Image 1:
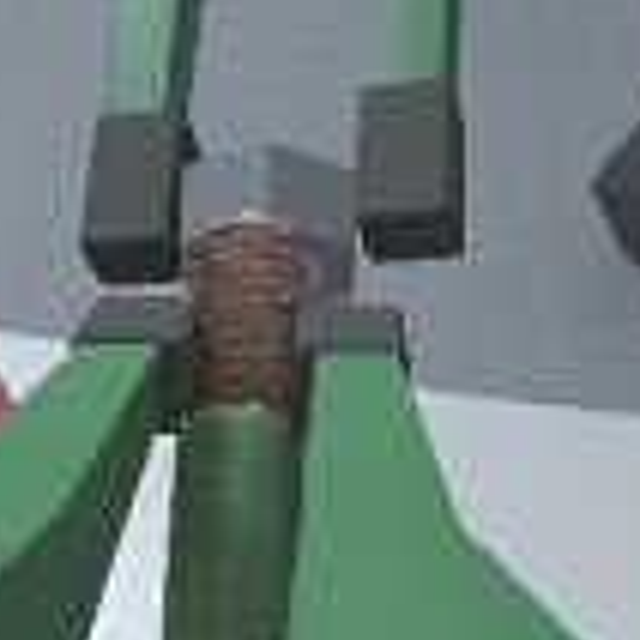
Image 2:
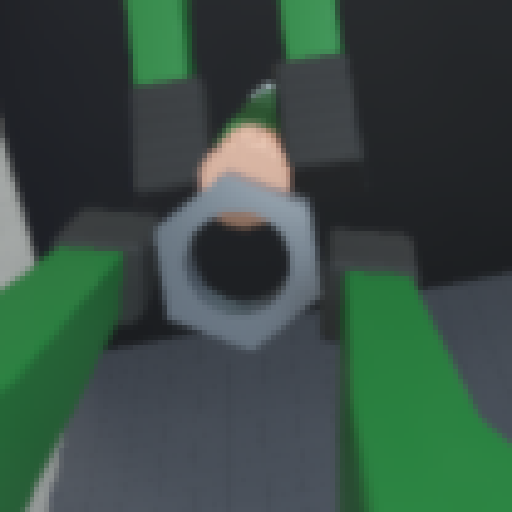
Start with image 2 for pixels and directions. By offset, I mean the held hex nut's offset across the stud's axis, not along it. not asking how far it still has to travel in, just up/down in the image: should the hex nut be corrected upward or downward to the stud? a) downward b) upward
b
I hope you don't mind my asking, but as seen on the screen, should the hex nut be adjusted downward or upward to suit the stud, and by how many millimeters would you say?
Upward, 7.3 mm
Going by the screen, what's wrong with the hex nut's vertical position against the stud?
It's low
